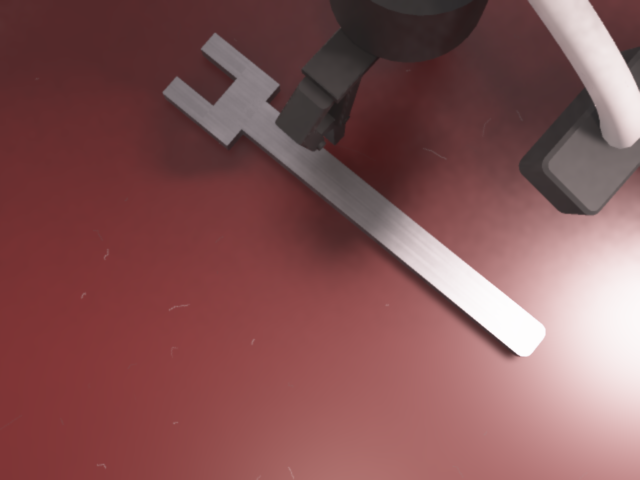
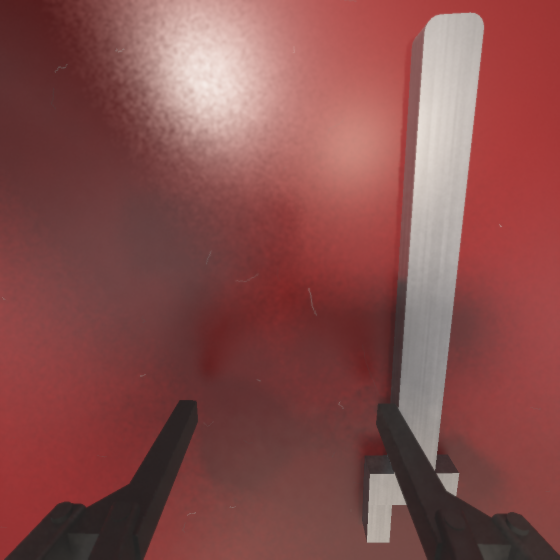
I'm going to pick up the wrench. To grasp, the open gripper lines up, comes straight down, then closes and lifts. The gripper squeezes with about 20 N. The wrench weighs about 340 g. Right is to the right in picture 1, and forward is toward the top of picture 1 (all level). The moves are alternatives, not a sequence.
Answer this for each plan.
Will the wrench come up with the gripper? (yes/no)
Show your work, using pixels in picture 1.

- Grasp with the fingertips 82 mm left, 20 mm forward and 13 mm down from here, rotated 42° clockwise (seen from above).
Open fingertips: (143, 48) and (289, 32)
Their height above the table: 3 mm
Way in: clear.
The fingers overlap it by 8 mm from their tips.
They only catch its edge, so the first finger pushes it aside.
Answer: no

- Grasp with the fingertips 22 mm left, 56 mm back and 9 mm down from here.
Open fingertips: (290, 249) and (390, 138)
Their height above the table: 7 mm
Way in: clear.
The fingers overlap it by 4 mm from their tips.
Width at the pads: 17 mm
Once gripped, the pads press on it head-on.
Weight: about 340 g
Center of mass: (343, 190), 0 mm horizontally from the middle of where it's gripped
The pads can hold that.
Answer: yes
